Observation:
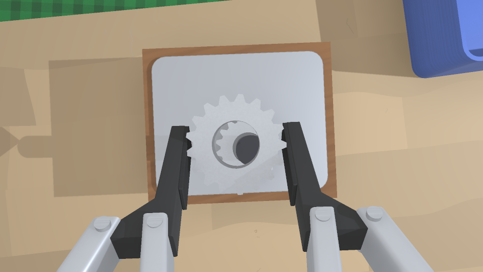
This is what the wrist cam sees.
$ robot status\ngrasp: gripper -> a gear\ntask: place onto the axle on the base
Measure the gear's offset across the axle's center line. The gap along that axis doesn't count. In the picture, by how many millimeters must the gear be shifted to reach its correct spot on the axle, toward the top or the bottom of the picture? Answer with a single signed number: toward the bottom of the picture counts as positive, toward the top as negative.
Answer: +3.4 mm
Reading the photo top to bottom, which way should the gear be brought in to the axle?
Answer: Toward the bottom
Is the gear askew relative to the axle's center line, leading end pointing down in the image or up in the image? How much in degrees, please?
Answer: Up, 1°
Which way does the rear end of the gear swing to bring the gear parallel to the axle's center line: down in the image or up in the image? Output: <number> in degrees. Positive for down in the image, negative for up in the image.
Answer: -1
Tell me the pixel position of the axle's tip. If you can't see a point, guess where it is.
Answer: (251, 150)
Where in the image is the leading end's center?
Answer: (236, 143)
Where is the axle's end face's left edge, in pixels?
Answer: (235, 150)
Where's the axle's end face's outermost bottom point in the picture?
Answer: (251, 165)
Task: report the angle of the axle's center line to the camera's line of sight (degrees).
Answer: 3°
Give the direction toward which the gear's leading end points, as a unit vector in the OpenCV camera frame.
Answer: [0.02, -0.02, 1.00]
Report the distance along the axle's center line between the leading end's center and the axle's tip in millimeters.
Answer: Hard to tell when looking along the axis: about 20 to 38 mm. A side view would settle it.
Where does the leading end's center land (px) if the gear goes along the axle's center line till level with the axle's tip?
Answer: (236, 142)
